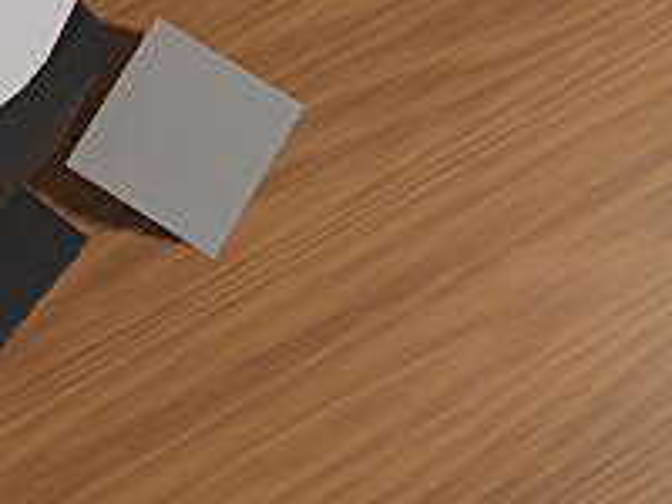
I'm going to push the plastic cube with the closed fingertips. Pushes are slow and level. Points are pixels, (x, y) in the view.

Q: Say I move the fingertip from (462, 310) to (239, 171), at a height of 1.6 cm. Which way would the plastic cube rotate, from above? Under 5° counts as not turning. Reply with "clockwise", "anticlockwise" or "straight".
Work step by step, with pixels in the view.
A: In the view, it goes mostly left.
The center of mass is at (187, 139).
The push's line passes through the center of mass.
Pushing left, through the center of mass, slides it with almost no turn.
Answer: straight
